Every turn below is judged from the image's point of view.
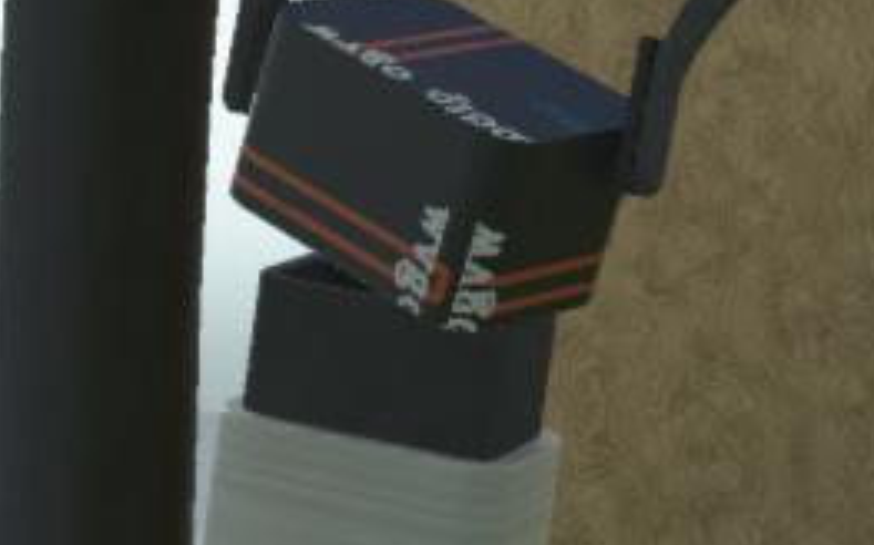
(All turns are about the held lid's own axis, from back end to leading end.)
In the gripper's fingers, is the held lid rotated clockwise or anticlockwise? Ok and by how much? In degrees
clockwise, 19 degrees
